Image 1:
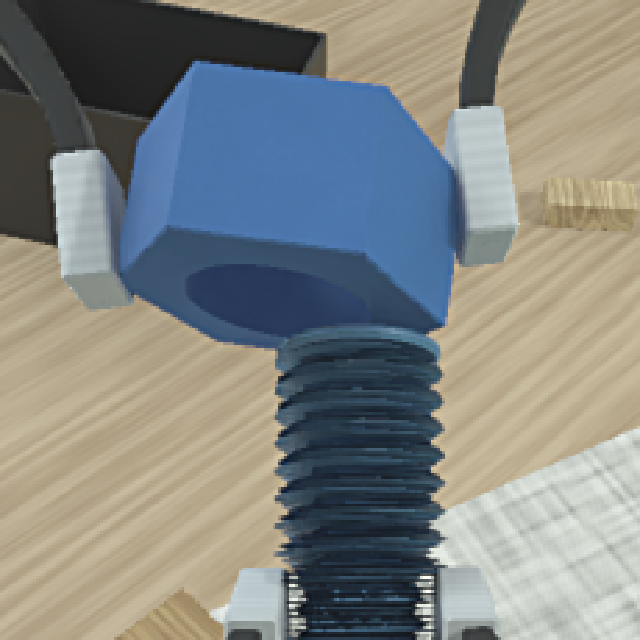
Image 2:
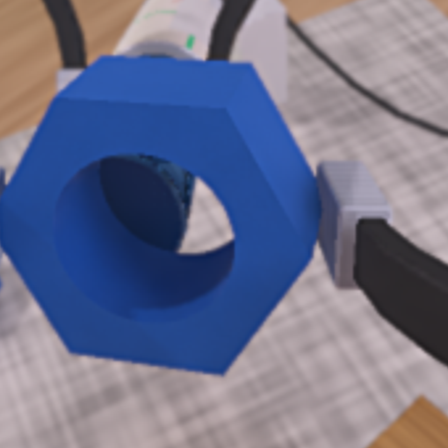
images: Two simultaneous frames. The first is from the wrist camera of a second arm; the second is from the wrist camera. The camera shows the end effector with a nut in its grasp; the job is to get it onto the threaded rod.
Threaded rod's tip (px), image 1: (358, 348)
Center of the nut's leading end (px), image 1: (278, 305)
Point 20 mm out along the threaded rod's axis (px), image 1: (357, 212)
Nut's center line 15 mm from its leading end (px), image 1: (295, 198)
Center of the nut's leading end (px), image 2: (176, 180)
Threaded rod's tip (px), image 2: (113, 220)
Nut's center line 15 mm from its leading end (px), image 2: (151, 223)
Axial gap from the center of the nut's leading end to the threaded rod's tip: 3 mm
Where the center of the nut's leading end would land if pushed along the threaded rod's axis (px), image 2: (178, 172)
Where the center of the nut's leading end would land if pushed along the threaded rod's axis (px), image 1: (278, 329)

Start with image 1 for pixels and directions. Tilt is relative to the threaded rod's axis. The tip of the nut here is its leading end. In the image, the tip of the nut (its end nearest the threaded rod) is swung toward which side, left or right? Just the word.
left

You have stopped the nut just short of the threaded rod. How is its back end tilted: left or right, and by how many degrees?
Right, 8°

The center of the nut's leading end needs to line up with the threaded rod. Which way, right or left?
Right

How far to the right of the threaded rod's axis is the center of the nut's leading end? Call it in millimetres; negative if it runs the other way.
-11

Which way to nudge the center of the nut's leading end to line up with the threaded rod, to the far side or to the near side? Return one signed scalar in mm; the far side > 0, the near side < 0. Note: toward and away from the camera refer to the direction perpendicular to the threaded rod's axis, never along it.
+8

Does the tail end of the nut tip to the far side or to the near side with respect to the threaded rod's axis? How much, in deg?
1° to the far side

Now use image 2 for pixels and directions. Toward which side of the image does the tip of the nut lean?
Right

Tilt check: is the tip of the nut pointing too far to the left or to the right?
right
